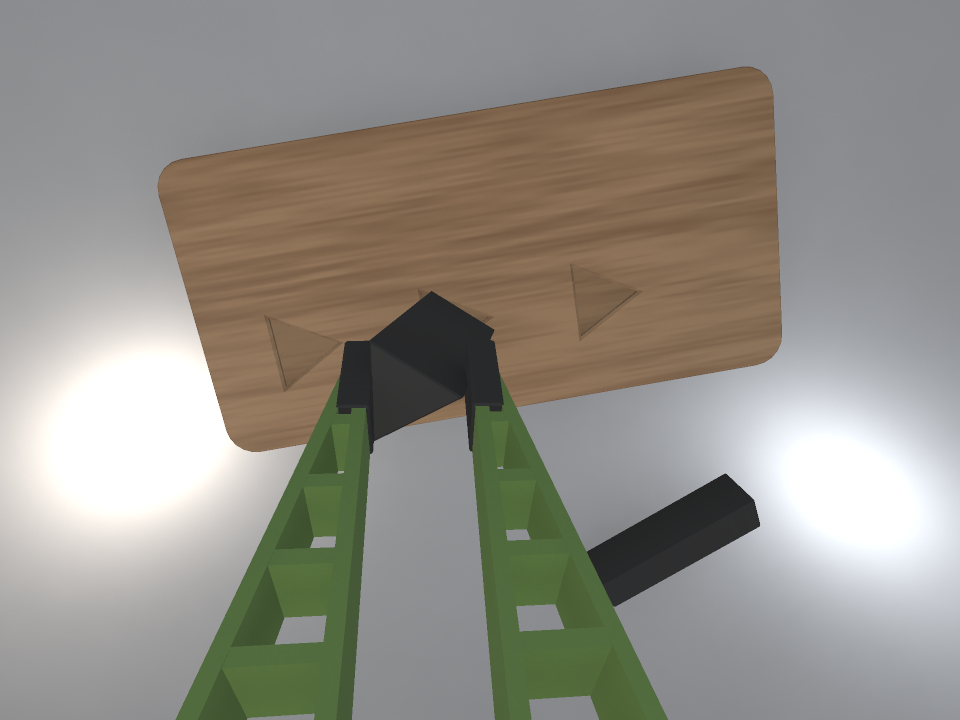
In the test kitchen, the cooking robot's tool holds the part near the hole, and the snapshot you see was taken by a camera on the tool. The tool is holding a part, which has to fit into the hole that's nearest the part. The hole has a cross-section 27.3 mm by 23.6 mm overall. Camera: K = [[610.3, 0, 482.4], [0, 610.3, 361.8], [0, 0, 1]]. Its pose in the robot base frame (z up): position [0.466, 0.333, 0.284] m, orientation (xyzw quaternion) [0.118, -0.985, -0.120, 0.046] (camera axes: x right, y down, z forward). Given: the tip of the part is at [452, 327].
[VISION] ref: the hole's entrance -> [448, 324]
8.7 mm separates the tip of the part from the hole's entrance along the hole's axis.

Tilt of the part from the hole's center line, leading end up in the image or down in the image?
Up

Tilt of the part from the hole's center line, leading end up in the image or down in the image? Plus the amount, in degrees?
Up, 2°

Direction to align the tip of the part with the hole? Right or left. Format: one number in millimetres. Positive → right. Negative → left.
-2

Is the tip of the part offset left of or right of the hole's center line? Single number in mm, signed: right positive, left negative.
+2

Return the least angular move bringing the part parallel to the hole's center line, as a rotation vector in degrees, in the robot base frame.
[4, -10, 0]

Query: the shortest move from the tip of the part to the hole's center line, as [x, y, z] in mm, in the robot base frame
[1.5, 0.8, 0.0]

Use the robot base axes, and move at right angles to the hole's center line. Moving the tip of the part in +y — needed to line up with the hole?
Yes

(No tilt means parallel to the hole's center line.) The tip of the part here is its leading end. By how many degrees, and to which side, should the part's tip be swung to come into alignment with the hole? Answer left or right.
11 degrees, left

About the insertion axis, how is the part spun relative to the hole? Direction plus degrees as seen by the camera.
CW 10°

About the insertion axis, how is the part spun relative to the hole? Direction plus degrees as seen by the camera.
CW 10°

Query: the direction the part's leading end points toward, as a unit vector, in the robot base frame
[-0.17, -0.07, -0.98]

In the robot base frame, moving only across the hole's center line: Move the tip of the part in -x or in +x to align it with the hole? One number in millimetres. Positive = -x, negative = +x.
-1
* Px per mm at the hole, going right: 2.6
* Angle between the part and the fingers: 28°
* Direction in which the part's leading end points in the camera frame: [0.12, -0.27, 0.95]
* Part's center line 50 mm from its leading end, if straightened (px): [455, 361]
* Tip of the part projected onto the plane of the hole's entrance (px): [452, 323]
